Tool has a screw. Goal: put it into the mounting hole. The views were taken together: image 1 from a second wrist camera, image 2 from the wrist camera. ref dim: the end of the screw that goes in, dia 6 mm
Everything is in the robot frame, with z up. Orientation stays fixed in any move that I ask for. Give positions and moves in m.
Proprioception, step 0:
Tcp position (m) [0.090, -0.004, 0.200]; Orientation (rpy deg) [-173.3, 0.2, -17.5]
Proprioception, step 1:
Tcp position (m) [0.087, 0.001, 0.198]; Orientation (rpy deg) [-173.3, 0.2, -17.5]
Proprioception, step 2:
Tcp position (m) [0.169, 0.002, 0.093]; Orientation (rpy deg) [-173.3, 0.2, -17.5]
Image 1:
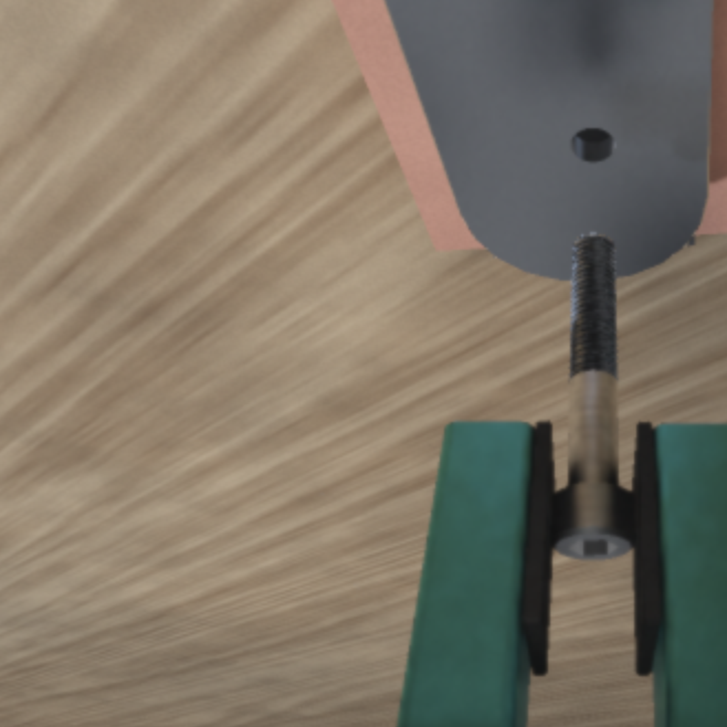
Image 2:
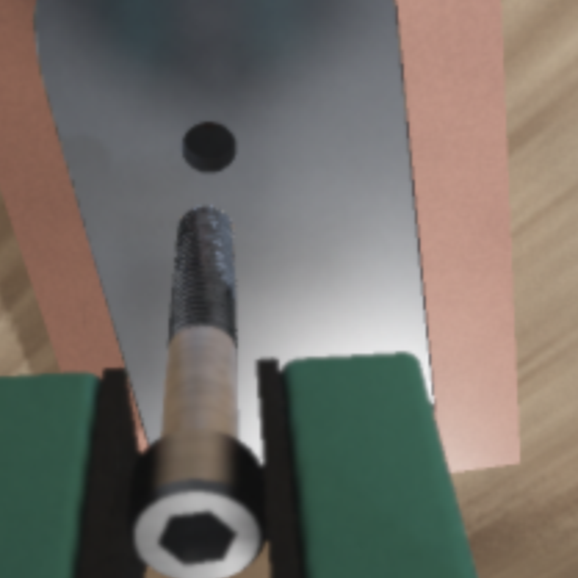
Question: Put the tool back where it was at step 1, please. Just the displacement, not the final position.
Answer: [-0.082, -0.001, 0.105]
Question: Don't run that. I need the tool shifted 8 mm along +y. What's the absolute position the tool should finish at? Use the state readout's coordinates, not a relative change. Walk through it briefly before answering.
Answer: Now at [0.169, 0.002, 0.093]
Move by [0.000, 0.008, 0.000]
x: 0.169 + 0.000 = 0.169
y: 0.002 + 0.008 = 0.010
z: 0.093 + 0.000 = 0.093
Answer: [0.169, 0.010, 0.093]
